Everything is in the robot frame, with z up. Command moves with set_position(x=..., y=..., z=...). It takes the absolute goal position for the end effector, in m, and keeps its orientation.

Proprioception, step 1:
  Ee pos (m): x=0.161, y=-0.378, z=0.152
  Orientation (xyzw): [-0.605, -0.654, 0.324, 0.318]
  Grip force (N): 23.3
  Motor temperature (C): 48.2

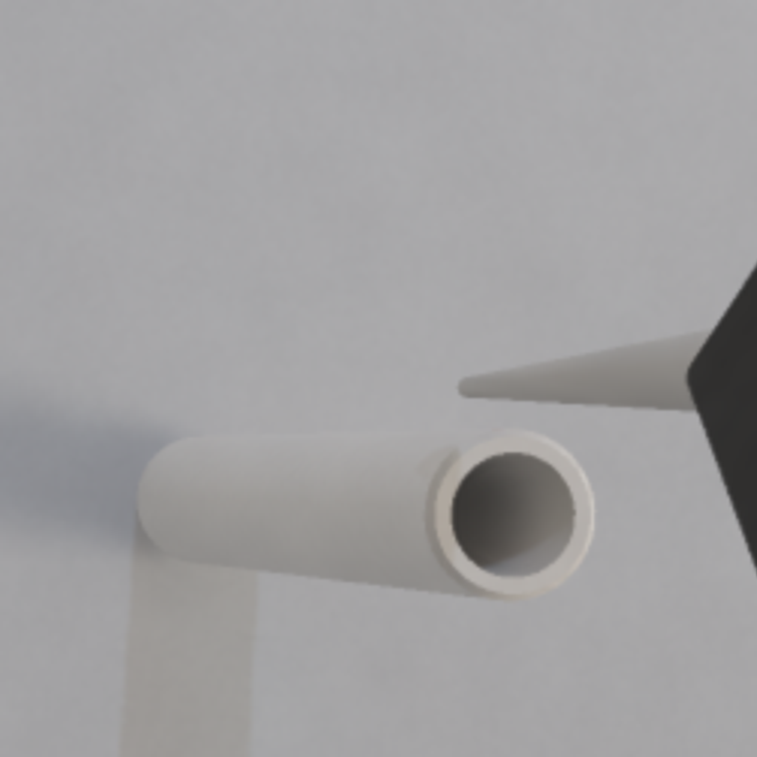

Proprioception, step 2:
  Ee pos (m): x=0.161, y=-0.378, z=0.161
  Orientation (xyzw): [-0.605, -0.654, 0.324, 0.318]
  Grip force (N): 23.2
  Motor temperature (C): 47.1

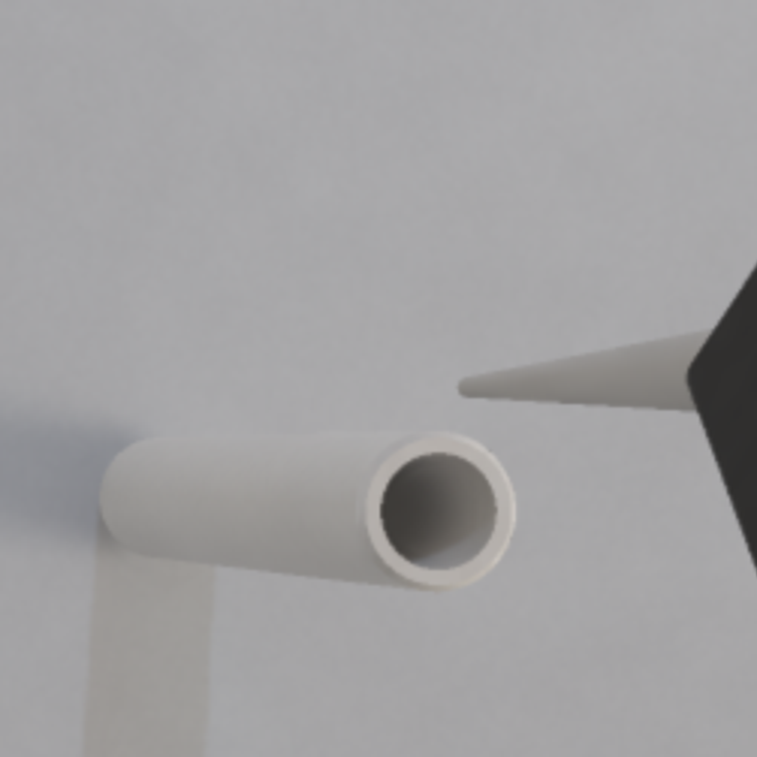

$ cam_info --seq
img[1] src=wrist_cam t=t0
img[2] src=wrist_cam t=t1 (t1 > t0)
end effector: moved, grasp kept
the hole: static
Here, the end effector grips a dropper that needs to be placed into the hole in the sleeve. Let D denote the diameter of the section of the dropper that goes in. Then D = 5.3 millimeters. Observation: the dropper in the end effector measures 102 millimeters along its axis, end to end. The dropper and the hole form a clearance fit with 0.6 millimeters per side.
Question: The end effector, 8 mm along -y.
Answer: set_position(x=0.161, y=-0.386, z=0.161)
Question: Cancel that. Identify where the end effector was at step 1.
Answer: x=0.161, y=-0.378, z=0.152
